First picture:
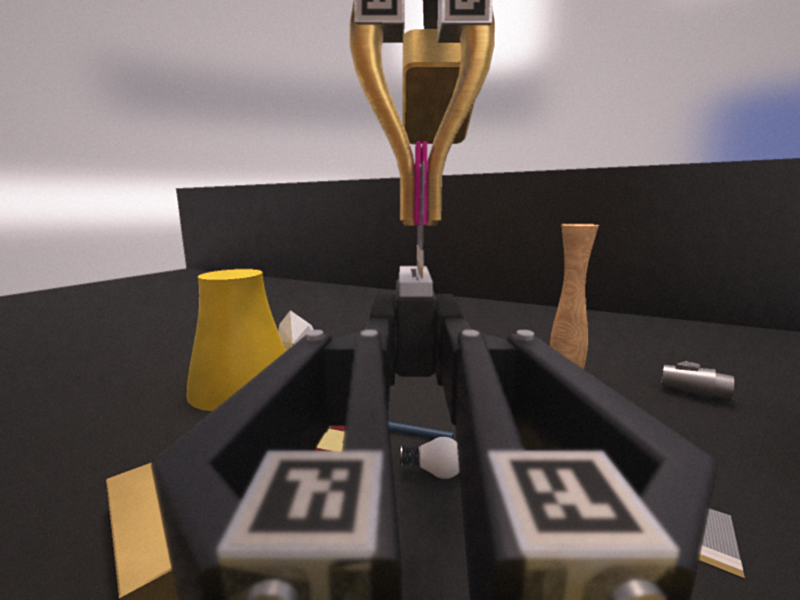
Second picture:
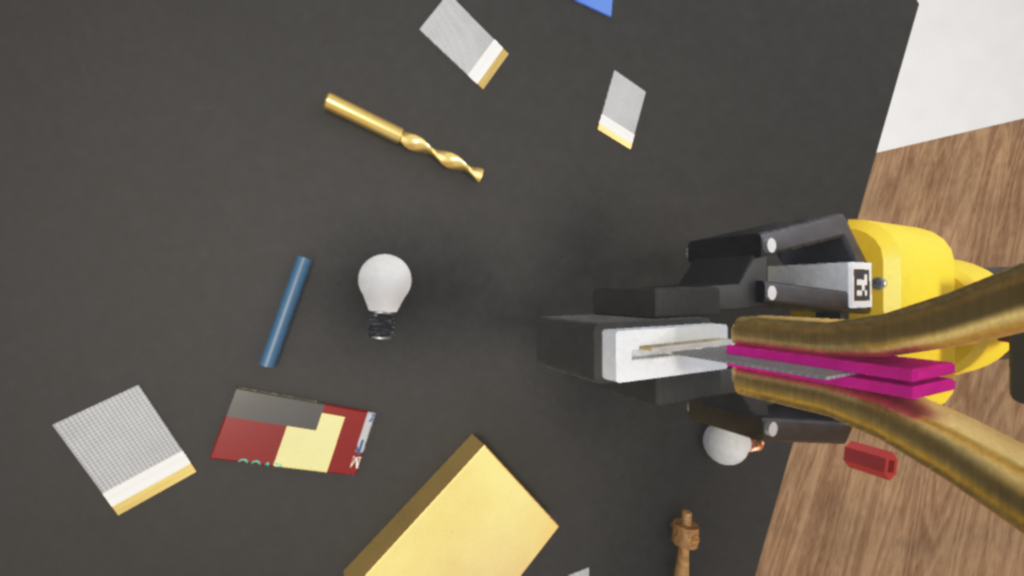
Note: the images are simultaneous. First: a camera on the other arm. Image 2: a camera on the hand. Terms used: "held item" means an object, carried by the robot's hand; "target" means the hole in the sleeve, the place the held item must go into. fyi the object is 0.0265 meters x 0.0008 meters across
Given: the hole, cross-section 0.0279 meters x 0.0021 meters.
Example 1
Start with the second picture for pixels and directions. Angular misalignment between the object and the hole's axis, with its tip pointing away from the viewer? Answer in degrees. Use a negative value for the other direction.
1.4
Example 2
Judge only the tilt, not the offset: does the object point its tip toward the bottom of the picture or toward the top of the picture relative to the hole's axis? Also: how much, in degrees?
down, 0.1°
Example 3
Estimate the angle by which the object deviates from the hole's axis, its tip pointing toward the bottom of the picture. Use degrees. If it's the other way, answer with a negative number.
0.1
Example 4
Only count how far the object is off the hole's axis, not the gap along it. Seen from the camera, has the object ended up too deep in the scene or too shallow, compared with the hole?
Too deep
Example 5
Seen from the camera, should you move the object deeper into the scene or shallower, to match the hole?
Shallower
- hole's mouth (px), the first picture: (414, 273)
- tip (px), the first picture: (419, 272)
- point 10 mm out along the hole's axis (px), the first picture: (414, 248)
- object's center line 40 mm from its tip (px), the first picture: (421, 167)
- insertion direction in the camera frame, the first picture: [0.00, 0.98, 0.22]
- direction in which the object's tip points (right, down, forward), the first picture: [-0.01, 0.98, 0.19]
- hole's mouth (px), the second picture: (676, 351)
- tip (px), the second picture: (681, 343)
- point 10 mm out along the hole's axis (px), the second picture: (710, 357)
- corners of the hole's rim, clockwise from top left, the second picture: (632, 351), (715, 343), (715, 351), (632, 360)
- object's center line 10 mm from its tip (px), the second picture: (715, 347)
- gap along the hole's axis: 0.5 mm
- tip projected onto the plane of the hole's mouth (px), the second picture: (679, 342)
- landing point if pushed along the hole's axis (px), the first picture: (419, 274)
